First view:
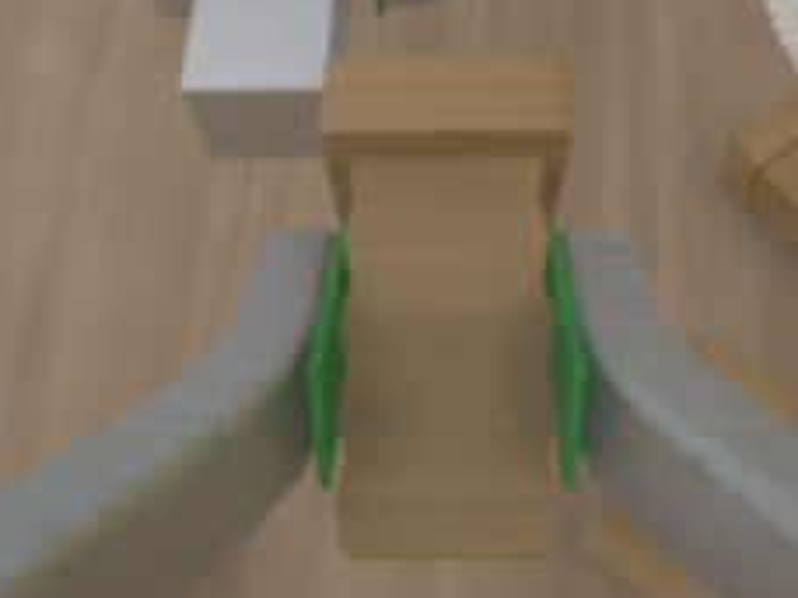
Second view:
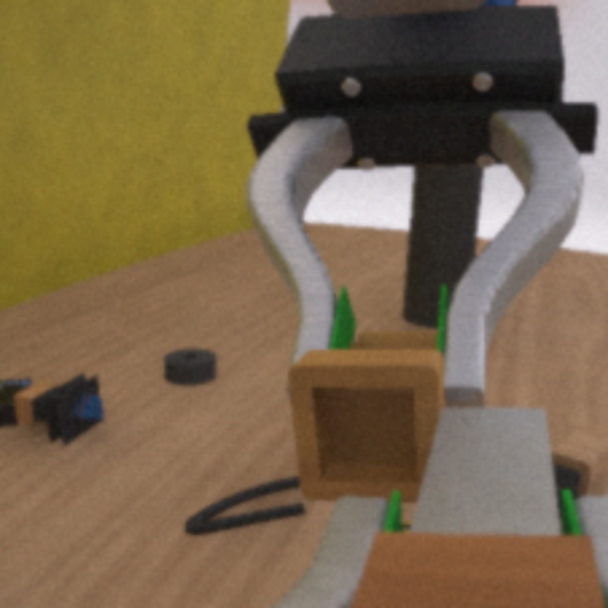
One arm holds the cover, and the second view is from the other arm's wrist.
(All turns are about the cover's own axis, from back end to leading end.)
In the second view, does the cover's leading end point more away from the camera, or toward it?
Toward

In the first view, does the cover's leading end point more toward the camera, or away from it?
Away
